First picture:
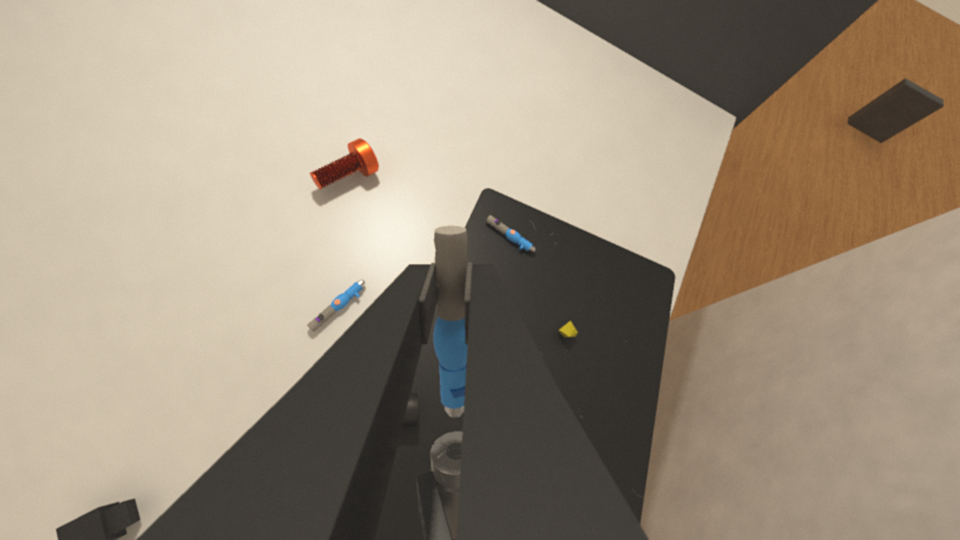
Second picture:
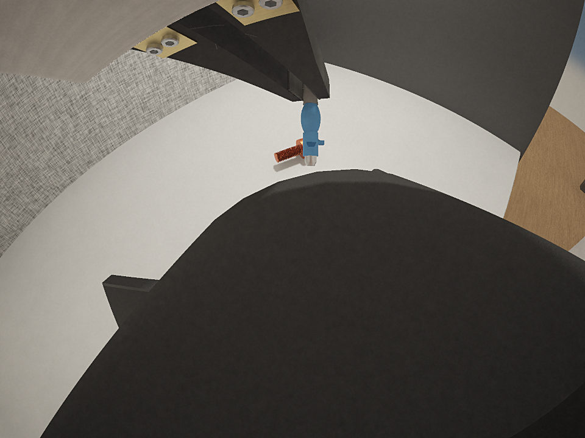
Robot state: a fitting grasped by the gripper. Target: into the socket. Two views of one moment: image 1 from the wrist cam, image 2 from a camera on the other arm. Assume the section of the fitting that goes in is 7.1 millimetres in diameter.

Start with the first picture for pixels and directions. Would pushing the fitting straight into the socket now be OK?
Yes. It's lined up and straight, so slide it straight in.
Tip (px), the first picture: (455, 412)
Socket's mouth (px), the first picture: (456, 451)
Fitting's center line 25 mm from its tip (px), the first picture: (453, 349)
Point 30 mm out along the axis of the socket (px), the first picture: (454, 381)
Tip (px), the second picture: (310, 165)
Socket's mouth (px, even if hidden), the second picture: (310, 195)
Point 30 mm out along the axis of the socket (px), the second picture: (310, 144)
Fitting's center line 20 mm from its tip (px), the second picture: (310, 132)
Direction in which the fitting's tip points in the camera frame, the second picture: [0.00, 0.99, 0.15]
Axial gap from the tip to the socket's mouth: 17 mm
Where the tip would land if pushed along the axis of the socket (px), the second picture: (310, 195)
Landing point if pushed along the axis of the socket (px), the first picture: (456, 450)
